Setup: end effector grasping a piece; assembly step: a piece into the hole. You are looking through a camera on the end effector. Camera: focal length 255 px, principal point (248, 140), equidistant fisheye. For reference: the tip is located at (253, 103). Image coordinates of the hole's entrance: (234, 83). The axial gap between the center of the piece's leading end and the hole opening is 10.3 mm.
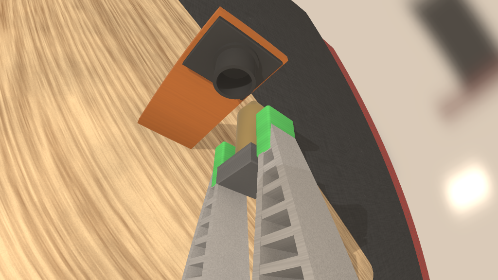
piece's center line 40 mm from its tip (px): (254, 170)
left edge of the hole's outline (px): (216, 82)
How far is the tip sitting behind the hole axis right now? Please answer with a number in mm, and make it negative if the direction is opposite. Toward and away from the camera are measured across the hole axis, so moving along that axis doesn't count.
5
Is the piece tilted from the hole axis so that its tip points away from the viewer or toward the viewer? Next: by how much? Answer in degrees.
away, 0.1°
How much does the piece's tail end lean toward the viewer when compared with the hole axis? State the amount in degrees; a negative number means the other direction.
0.1
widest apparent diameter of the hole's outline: 36 px
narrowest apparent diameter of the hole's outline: 28 px
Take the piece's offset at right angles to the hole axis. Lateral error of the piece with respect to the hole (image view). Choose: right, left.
Right
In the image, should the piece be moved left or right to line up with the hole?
Left
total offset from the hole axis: 11 mm
